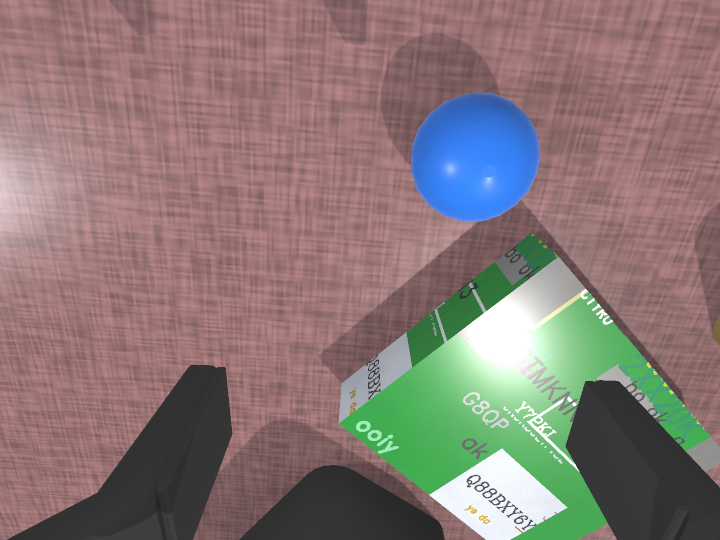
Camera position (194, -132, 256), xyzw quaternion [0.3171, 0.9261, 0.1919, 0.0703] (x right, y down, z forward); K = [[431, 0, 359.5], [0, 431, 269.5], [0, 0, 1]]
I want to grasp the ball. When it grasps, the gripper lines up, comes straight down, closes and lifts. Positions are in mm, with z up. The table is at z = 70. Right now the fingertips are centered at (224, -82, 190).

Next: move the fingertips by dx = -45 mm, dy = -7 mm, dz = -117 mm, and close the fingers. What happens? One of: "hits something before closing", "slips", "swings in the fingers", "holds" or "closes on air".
holds

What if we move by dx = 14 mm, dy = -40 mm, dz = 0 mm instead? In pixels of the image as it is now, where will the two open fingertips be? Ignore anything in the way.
(6, 291) and (393, 307)
